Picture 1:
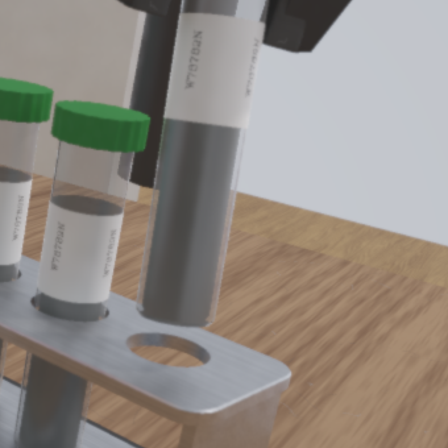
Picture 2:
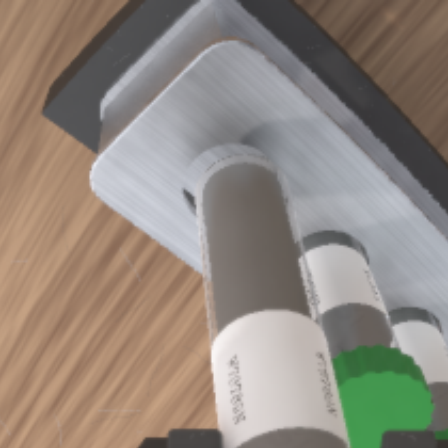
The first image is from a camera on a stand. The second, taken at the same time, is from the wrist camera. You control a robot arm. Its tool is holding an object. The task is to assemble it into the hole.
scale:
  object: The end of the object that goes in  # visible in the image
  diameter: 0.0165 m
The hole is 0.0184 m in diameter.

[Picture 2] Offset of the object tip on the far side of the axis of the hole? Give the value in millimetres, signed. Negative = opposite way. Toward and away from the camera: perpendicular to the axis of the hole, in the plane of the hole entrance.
-3.5

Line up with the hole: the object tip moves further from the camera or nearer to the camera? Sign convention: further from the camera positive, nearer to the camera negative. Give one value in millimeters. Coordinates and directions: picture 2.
3.5

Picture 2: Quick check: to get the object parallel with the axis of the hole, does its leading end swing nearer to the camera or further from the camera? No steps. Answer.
Further

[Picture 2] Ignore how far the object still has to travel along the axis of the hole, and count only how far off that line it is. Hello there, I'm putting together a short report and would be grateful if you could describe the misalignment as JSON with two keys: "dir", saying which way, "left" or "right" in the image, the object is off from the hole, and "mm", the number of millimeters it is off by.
{"dir": "right", "mm": 1.7}
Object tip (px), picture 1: [174, 318]
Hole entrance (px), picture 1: [168, 349]
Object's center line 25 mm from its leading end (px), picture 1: [193, 198]
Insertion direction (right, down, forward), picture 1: [-0.15, 0.93, 0.34]
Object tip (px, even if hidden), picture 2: [241, 189]
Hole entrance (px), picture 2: [231, 187]
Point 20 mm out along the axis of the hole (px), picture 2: [241, 239]
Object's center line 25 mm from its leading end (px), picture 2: [257, 280]
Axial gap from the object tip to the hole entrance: 8.5 mm
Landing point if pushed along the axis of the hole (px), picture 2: [236, 169]
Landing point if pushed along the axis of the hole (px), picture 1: [166, 355]
